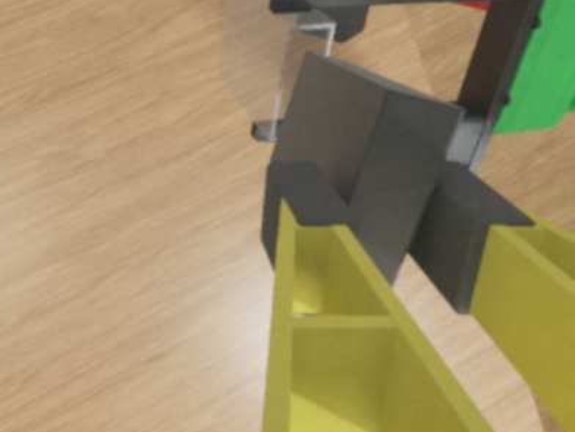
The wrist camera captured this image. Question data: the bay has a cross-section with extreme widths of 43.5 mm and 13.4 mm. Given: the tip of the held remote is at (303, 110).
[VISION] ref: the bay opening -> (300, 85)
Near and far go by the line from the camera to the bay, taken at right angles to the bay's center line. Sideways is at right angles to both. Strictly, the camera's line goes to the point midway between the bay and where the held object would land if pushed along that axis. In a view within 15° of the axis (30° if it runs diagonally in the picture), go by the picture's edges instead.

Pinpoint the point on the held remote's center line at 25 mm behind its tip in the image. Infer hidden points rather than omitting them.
(311, 120)
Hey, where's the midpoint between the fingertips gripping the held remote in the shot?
(357, 202)
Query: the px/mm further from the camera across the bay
2.1
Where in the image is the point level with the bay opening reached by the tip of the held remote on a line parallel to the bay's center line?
(293, 99)
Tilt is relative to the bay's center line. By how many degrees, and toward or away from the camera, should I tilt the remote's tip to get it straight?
30 degrees, toward the camera.
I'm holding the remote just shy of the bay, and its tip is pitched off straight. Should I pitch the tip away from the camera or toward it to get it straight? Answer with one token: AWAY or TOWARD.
TOWARD
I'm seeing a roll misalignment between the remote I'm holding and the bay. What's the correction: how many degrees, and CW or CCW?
14° CCW
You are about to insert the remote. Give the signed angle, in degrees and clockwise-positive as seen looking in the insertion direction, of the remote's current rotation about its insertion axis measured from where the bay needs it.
+14°
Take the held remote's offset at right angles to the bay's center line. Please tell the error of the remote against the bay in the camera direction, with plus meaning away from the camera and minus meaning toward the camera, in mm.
+3.1 mm
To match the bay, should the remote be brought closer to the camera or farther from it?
Closer
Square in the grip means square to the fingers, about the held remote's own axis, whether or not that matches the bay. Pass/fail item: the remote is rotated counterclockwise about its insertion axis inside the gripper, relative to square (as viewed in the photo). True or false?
False
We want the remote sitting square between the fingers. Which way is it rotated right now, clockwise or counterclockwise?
Right now it's rotated clockwise, by 15°.
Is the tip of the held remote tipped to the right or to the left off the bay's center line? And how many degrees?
1° right
